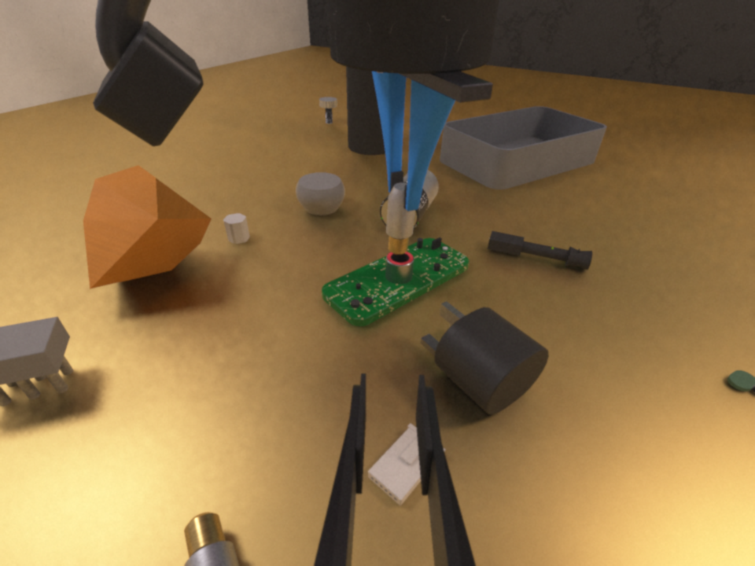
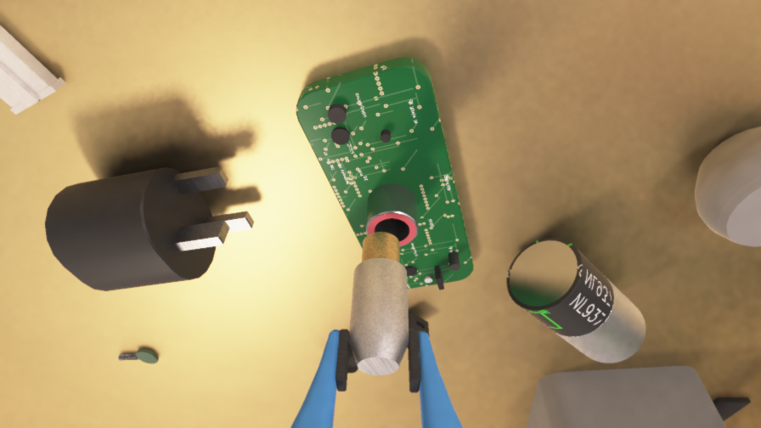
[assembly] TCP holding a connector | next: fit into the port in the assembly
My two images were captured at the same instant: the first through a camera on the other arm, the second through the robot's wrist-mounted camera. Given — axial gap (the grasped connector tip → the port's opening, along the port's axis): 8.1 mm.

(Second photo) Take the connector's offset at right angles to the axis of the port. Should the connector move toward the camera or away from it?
away
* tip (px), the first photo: (397, 251)
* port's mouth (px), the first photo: (400, 257)
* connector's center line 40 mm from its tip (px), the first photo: (402, 192)
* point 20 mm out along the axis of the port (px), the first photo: (401, 230)
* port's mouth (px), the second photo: (392, 230)
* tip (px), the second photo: (381, 240)
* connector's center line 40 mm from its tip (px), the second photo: (378, 354)
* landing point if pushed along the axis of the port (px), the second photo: (381, 222)
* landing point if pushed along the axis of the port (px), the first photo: (397, 261)

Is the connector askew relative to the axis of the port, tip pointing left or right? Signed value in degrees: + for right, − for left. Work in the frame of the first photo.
-1
